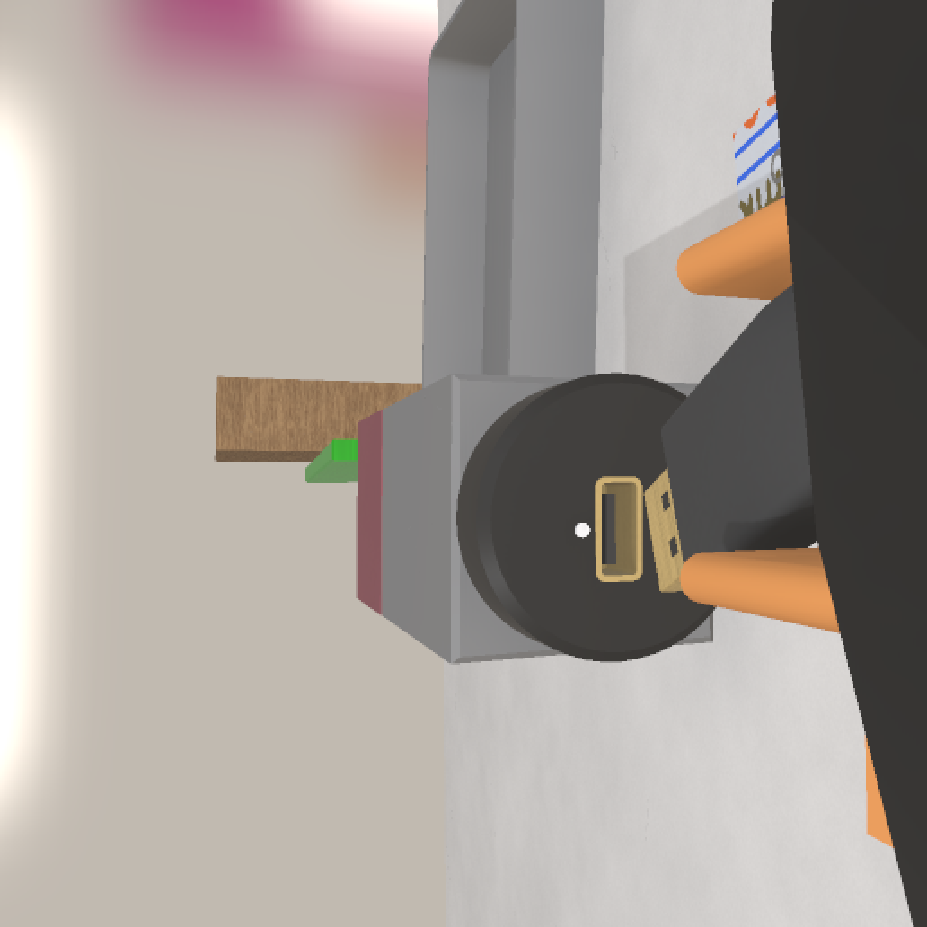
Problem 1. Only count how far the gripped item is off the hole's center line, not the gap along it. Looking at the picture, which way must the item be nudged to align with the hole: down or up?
Up

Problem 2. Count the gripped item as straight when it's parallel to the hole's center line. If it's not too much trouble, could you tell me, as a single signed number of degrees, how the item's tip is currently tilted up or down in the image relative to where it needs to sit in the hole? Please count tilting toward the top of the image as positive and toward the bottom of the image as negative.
-22°

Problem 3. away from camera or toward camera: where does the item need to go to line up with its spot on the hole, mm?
away from camera, 3.0 mm

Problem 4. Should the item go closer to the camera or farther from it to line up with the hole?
Farther

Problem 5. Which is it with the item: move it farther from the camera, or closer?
Move it farther from the camera, 3.0 mm.
